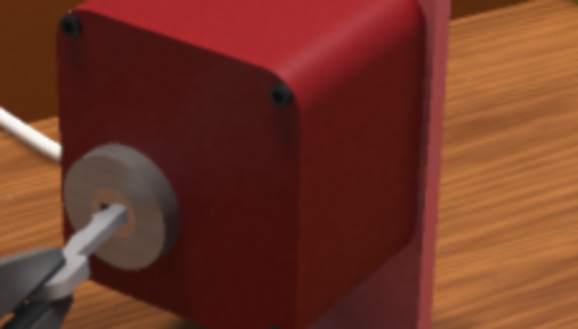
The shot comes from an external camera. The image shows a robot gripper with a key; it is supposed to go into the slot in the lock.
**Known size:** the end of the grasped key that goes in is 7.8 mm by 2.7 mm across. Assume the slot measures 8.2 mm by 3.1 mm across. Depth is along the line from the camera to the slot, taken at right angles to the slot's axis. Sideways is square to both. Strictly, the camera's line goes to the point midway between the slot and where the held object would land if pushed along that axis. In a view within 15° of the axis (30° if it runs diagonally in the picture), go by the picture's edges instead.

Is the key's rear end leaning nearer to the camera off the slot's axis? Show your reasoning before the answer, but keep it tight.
If it were straight, the key would be seen about 47° from end-on
It's seen about 33° from end-on
Its rear end leans 47 - 33 = 14° nearer to the camera, so its leading end points further from the camera
Final answer: Yes
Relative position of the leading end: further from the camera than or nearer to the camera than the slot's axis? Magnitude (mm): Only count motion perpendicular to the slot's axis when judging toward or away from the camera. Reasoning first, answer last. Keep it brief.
Leading end at x=117, y=209, slot at x=113, y=212
Gap along the axis ≈ 3.5 mm
Pushed straight in, it lands at x=126, y=203
Its miss has a component of 15.7 px nearer to the camera
Scale that way ≈ 2.75 px/mm
Offset = 15.7 / 2.75 = 5.7 mm
Final answer: Nearer, 5.7 mm
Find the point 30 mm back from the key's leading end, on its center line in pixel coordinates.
x=66, y=256
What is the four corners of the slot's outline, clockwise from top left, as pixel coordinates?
x=100, y=202, x=126, y=212, x=126, y=223, x=100, y=213
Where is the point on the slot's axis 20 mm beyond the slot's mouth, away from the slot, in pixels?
x=63, y=247
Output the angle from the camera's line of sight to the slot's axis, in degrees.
47°
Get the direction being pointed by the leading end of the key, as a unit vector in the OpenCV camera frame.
[0.33, -0.39, 0.86]
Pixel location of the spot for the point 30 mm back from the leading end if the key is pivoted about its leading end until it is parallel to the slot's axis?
x=41, y=262
